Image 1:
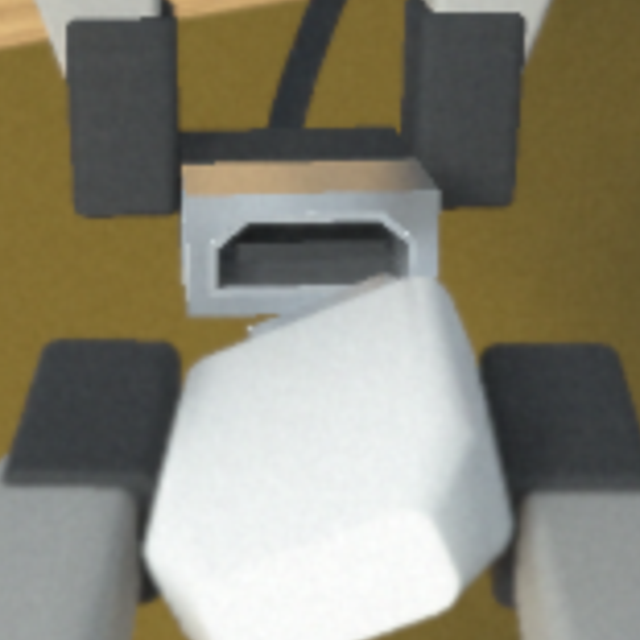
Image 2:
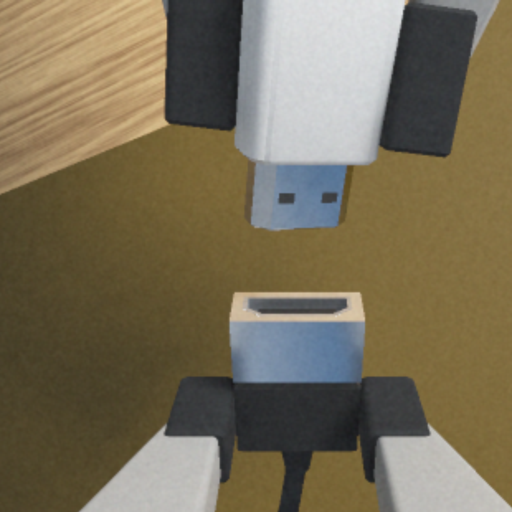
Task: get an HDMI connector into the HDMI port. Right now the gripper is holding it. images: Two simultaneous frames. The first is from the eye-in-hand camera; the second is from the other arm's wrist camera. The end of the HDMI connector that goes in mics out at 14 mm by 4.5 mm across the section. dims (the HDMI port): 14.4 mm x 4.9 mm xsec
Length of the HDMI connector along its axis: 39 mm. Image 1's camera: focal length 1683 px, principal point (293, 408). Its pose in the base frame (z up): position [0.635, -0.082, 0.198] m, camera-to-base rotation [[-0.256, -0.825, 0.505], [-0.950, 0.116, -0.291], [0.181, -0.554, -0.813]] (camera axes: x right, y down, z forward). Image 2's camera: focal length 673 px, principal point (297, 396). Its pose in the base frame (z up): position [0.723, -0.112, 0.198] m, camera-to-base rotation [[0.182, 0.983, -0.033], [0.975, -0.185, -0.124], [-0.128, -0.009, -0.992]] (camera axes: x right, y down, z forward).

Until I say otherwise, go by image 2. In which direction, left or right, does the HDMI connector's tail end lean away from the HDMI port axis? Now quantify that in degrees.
Right, 7°

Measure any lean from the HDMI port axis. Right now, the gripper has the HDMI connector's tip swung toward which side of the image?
Left

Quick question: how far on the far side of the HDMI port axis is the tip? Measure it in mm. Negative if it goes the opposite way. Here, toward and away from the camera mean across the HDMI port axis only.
+1.9

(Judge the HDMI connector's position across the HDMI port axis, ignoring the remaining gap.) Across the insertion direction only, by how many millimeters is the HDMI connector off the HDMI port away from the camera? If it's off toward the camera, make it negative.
+1.9 mm

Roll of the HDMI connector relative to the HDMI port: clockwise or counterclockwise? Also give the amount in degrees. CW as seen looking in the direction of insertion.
Counterclockwise, 23°

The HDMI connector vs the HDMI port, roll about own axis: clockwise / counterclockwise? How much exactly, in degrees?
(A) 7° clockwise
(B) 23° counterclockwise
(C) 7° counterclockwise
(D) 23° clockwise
B

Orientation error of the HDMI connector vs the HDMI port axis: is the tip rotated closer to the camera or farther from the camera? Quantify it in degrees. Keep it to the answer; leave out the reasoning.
0°
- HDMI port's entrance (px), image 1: (313, 254)
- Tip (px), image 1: (329, 328)
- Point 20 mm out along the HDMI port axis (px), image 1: (346, 341)
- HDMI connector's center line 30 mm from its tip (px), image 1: (328, 515)
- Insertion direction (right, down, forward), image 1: [-0.09, -0.36, 0.93]
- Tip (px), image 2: (297, 223)
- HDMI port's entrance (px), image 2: (297, 306)
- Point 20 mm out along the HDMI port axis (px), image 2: (297, 164)
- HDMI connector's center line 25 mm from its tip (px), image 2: (323, 14)
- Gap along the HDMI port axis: 11.5 mm
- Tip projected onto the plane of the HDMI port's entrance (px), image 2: (297, 300)
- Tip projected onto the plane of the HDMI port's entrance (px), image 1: (312, 278)
